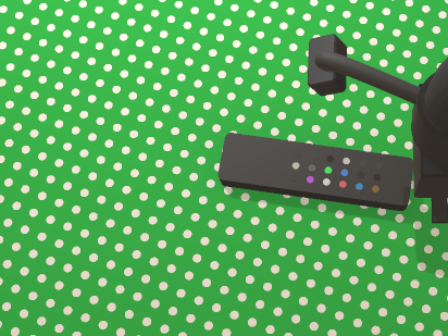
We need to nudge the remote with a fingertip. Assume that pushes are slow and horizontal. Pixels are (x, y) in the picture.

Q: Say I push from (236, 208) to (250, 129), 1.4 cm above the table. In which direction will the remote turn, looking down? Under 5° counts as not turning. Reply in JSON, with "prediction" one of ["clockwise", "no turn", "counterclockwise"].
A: {"prediction": "clockwise"}
